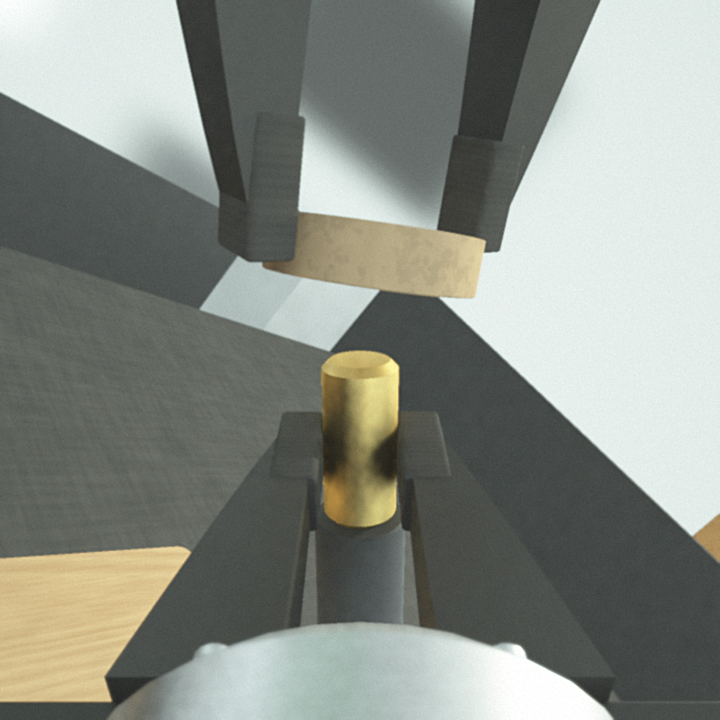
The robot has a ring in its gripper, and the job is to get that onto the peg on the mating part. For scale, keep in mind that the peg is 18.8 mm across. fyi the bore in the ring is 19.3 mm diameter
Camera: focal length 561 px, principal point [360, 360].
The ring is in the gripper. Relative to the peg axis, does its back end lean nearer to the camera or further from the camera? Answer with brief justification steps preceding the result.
If it were straight, the ring would be seen about 82° from end-on
It's seen about 87° from end-on
Its back end leans 87 - 82 = 5° further from the camera, so its leading end points nearer to the camera
Answer: further
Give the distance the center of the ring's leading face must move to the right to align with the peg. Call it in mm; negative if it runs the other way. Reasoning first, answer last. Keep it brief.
Leading end at [368, 281], peg at [359, 359]
Gap along the axis ≈ 18.2 mm
Pushed straight on, it lands at [368, 354]
Its miss has a component of 8.6 px to the right
Scale that way ≈ 4.07 px/mm
Offset = 8.6 / 4.07 = 2.1 mm
Answer: -2.1
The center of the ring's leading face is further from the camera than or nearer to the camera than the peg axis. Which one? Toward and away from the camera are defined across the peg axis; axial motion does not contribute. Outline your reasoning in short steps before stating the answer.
Leading end at [368, 281], peg at [359, 359]
Gap along the axis ≈ 18.2 mm
Pushed straight on, it lands at [368, 354]
Its miss has a component of 4.8 px further from the camera
Scale that way ≈ 1.11 px/mm
Offset = 4.8 / 1.11 = 4.3 mm
Answer: further
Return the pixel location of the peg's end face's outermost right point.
[390, 359]
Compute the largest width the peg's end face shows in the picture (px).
61 px
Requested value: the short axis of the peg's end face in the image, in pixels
17 px
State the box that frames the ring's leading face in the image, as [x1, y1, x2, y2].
[262, 266, 474, 298]
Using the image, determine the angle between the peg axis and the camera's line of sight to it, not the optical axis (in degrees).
74°
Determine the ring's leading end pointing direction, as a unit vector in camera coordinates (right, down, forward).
[-0.14, 0.97, 0.19]
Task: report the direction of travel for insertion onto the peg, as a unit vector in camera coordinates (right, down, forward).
[0.00, 0.96, 0.28]
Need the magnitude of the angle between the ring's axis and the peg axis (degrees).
9°
